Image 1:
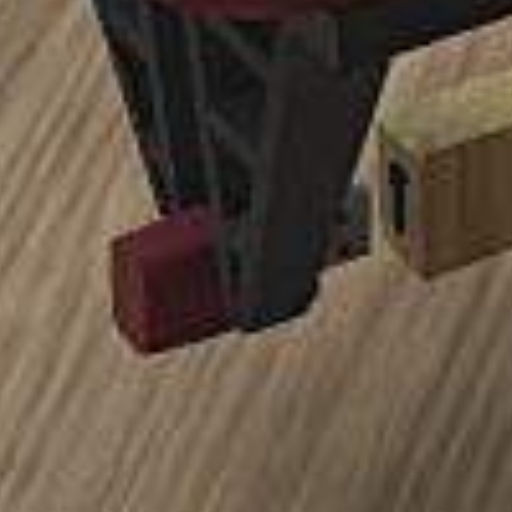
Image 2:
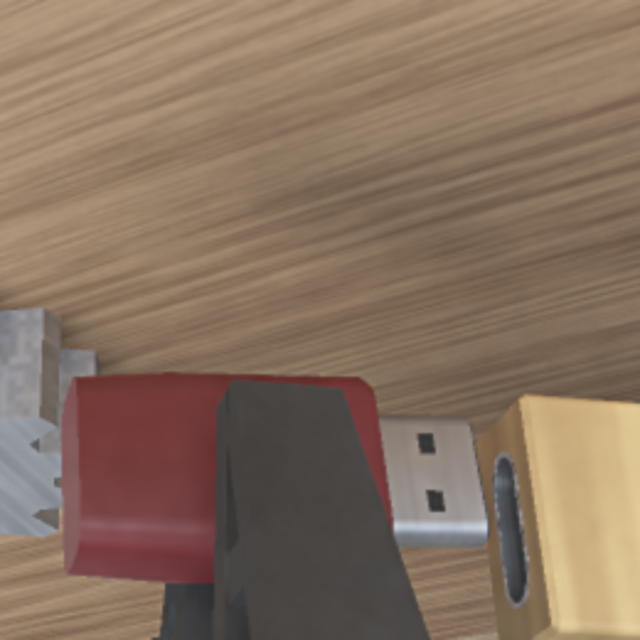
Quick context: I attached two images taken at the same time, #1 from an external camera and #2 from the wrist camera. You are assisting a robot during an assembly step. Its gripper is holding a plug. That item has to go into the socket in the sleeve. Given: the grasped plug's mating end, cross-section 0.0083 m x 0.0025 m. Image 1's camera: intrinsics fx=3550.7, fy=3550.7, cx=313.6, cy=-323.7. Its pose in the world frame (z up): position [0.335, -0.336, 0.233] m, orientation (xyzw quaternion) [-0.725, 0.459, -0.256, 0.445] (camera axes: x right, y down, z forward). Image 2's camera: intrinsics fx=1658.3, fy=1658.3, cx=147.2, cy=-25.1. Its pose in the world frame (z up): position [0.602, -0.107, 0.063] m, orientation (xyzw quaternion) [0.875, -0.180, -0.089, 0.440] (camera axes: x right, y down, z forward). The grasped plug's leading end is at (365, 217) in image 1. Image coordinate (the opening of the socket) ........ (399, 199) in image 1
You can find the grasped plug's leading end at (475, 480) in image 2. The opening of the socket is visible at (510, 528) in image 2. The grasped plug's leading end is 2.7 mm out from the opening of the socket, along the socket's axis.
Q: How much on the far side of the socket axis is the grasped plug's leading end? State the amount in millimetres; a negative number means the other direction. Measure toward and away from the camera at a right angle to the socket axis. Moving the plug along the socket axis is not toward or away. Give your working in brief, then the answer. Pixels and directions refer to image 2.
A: Image 2: tip at (475, 480), socket at (510, 528)
Image 1: tip at (365, 217), socket at (399, 199)
Let g be the gap along the axis, d the offset away from image 2's camera, and s the offset downward in image 2
s ≈ -2.7 mm
In image 2 it looks 2.1 mm out along the axis: 0.92 g + 0.39 d + 0.01 s = 2.1
In image 1 it looks 0.5 mm across the axis (down is positive): 0.87 d - 0.5 s = 0.5
Solving: g = 2.7 mm, d = -1.0 mm
Final answer: -1.0

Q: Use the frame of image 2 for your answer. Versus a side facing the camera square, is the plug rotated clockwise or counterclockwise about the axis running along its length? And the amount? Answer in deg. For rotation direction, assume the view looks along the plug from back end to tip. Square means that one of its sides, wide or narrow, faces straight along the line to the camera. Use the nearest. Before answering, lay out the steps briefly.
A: Across its tip, its midline runs from (464, 418) to (487, 545)
Square to the camera, that would run from (472, 413) to (478, 549)
So it's rolled about 22° counterclockwise
Final answer: 22 deg counterclockwise

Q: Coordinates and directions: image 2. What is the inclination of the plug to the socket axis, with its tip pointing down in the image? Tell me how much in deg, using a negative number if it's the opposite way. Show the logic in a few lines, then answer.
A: Tip at (475, 480)
20 mm back along its center line: (162, 475)
If it were straight, that would be at (163, 458)
The difference has a component of 17.4 px down in the image
At about 17.18 px/mm, that's 17.4 / 17.18 = 1.0 mm
Its back end leans asin(1.0 / 20) = 3° that way, so its tip points up in the image
Final answer: -3
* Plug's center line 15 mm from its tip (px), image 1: (228, 263)
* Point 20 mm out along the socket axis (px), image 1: (213, 267)
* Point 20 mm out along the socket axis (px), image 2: (201, 507)
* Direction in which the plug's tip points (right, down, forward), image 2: [0.98, 0.07, 0.17]
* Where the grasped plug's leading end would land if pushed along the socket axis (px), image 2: (516, 483)
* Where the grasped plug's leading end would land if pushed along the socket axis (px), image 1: (390, 208)

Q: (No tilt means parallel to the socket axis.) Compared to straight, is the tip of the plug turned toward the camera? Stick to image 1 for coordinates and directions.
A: No
